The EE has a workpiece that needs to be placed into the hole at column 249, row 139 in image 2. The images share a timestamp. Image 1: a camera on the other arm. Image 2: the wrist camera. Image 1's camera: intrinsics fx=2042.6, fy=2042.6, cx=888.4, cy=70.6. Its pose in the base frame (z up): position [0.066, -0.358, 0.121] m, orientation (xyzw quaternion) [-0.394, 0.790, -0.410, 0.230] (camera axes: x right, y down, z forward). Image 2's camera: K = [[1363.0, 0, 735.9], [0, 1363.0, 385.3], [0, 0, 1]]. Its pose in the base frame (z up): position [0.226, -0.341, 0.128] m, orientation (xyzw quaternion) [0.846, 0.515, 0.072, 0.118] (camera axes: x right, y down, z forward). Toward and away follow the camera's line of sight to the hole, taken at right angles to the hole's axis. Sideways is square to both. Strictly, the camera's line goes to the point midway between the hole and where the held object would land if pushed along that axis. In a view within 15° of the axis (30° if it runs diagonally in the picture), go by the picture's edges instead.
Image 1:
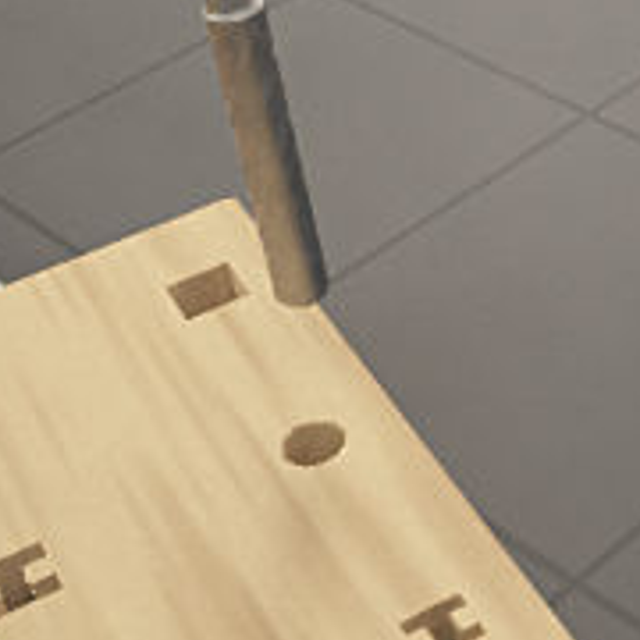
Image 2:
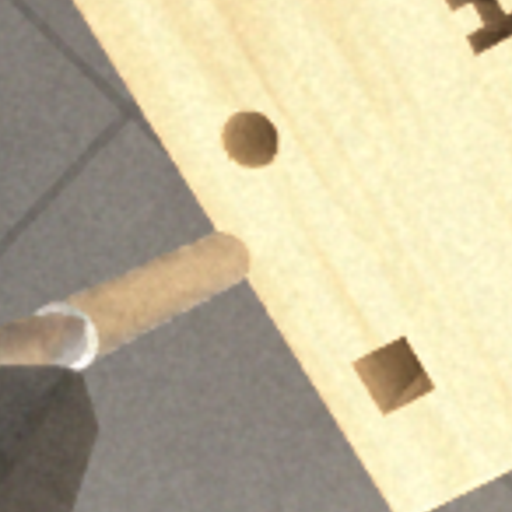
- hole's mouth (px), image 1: (313, 442)
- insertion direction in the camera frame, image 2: [0.00, -0.27, 0.96]

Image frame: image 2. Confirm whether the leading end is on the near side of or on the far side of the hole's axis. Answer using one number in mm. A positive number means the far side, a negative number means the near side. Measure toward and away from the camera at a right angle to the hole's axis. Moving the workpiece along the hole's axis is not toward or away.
3.8

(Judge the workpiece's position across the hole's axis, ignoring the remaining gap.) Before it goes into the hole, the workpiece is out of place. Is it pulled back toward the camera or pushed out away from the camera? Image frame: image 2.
Pushed out
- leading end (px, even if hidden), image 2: (226, 257)
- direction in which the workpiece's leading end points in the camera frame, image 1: [0.03, 0.83, 0.56]
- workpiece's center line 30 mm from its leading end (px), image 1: (240, 33)
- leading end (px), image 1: (303, 293)
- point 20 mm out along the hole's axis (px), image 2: (172, 161)
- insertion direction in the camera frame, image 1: [0.04, 0.83, 0.56]
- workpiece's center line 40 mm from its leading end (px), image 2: (13, 361)
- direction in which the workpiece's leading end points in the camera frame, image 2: [0.01, -0.27, 0.96]

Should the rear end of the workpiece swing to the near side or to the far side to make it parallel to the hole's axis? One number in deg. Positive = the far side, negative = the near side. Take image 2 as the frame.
-1

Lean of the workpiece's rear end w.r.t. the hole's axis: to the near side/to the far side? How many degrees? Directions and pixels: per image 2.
far side, 1°
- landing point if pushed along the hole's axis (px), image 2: (259, 240)
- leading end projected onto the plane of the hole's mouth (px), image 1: (322, 368)
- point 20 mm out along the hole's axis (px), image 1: (269, 280)
